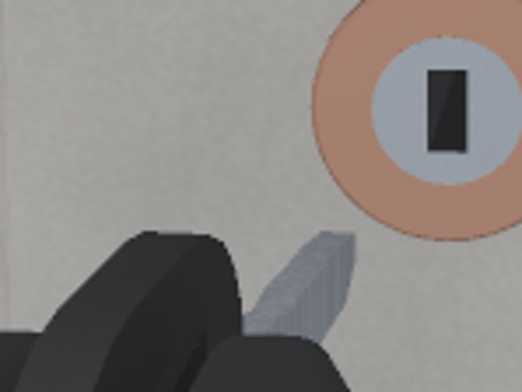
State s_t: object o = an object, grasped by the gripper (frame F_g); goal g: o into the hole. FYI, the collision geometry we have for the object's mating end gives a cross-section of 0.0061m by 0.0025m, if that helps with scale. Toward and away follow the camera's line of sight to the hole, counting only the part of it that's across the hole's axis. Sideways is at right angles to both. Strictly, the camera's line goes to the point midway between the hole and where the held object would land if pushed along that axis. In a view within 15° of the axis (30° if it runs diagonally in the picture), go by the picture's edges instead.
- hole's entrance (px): [447, 111]
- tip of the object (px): [338, 244]
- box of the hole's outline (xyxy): [427, 69, 468, 153]
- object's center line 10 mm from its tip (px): [302, 297]
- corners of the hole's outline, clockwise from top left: [427, 69], [468, 69], [467, 153], [427, 152]
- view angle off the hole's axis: 18.3°
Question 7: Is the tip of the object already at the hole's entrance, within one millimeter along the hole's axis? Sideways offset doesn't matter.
no
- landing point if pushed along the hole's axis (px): [375, 155]
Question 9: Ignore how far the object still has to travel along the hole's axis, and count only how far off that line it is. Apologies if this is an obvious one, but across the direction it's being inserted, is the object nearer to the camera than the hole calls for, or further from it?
further
